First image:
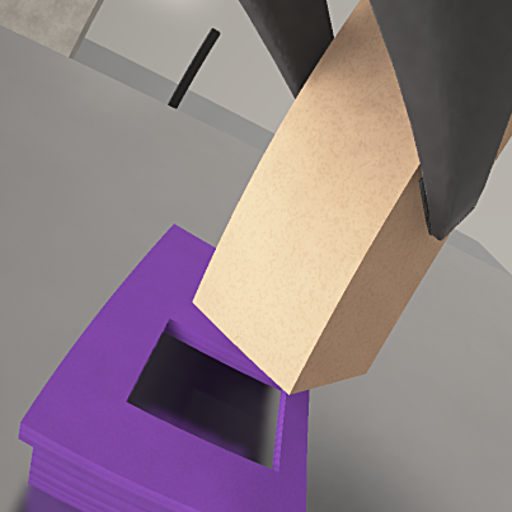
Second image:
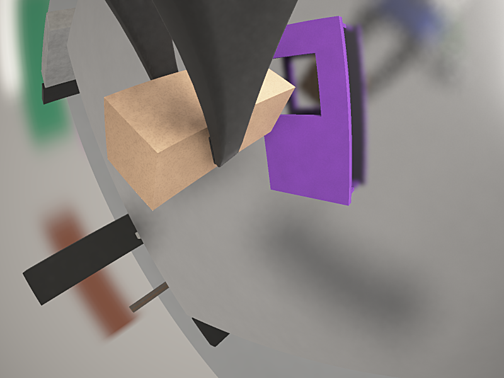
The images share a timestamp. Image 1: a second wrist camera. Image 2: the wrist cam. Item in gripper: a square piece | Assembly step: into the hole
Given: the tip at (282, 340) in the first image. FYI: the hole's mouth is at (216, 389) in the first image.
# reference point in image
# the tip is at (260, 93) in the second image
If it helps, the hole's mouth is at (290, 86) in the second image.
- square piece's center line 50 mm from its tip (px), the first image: (370, 180)
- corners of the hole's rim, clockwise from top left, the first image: (169, 318), (287, 379), (278, 472), (126, 401)
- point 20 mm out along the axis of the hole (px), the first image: (243, 337)
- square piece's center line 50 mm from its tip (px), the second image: (207, 116)
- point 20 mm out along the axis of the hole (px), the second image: (275, 88)
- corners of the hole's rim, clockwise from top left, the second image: (262, 60), (315, 52), (321, 116), (269, 115)
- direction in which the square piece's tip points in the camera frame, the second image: [0.58, -0.49, 0.65]
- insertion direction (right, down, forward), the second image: [0.63, -0.39, 0.67]
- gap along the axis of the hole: 23.5 mm
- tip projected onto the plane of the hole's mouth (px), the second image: (279, 90)
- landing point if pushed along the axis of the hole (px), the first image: (248, 399)
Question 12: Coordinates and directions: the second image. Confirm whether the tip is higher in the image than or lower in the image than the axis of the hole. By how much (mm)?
lower, 1.4 mm
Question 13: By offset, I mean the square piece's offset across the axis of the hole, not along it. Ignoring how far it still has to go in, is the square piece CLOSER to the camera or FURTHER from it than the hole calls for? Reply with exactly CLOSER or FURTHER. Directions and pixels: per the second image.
FURTHER
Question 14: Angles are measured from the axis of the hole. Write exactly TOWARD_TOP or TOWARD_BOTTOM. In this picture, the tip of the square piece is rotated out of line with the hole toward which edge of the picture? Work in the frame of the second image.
TOWARD_TOP
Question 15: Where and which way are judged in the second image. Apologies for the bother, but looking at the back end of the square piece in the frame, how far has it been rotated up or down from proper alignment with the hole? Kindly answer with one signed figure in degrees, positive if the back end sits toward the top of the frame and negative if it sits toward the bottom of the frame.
-6°
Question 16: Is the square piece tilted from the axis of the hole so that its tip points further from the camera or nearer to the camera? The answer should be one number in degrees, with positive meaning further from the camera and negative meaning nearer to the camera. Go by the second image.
+2
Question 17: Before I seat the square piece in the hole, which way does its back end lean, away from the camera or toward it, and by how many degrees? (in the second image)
Toward the camera, by 2 degrees.
